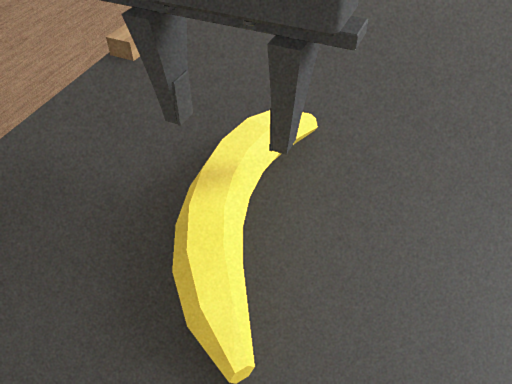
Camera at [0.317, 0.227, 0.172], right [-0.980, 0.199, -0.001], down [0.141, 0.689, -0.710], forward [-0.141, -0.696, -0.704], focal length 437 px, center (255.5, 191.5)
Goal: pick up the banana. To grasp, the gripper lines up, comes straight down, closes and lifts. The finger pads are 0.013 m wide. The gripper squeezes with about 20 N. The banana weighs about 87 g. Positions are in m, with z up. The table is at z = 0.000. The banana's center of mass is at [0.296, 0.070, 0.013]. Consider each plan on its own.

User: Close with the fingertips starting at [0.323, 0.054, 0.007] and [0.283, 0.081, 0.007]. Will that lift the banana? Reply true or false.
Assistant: true

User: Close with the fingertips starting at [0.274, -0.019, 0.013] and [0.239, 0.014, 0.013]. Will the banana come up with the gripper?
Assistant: No

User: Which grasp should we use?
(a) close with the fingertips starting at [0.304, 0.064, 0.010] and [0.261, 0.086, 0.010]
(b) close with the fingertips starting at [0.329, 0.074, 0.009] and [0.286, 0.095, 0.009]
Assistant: (b)
